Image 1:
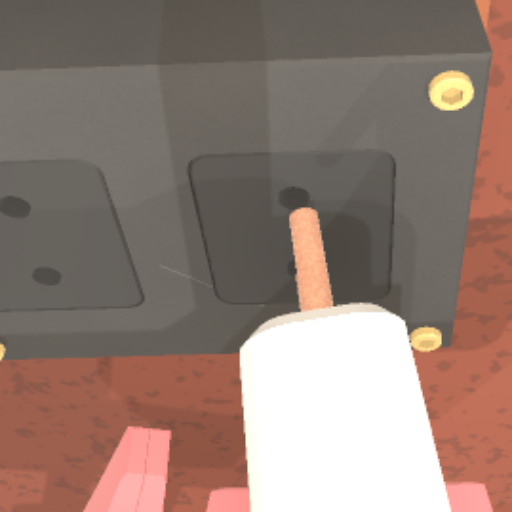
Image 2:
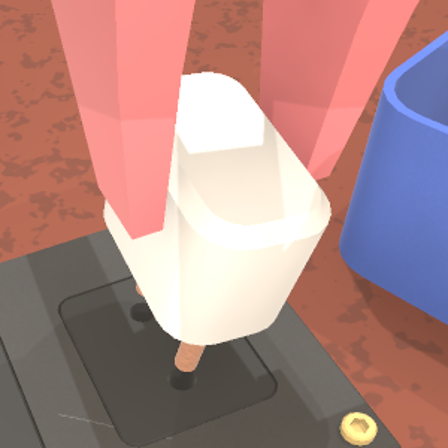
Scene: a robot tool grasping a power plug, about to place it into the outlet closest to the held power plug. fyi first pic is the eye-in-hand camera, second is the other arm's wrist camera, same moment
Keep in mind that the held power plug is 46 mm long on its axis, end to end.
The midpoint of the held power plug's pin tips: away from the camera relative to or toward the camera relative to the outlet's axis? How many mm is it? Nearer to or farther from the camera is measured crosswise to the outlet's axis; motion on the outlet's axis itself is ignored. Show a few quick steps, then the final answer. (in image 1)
Image 1: leading end at (305, 244), outlet at (297, 235)
Image 2: leading end at (164, 325), outlet at (161, 344)
Let g be the gap along the axis, d the offset away from image 1's camera, and s the offset to the right in image 1
s ≈ 1.4 mm
In image 1 it looks 1.4 mm out along the axis: 0.79 g + 0.61 d = 1.4
In image 2 it looks 3.7 mm out along the axis: 0.63 g - 0.72 d + 0.29 s = 3.7
Solving: g = 3.2 mm, d = -1.8 mm
Answer: toward, 1.8 mm

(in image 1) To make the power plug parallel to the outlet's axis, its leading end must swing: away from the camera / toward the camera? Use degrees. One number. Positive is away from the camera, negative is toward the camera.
7

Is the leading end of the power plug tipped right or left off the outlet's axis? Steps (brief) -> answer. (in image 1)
Leading end at (305, 244)
30 mm back along its center line: (336, 443)
If it were straight, that would be at (304, 434)
The difference has a component of 33.1 px right
At about 7.53 px/mm, that's 33.1 / 7.53 = 4.4 mm
Its back end leans asin(4.4 / 30) = 8° that way, so its leading end points left
Answer: left
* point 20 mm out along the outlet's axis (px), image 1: (295, 346)
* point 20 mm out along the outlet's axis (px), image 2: (162, 274)
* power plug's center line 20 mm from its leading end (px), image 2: (187, 259)
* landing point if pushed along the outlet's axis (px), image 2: (164, 335)
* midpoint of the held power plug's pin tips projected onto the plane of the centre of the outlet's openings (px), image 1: (305, 228)
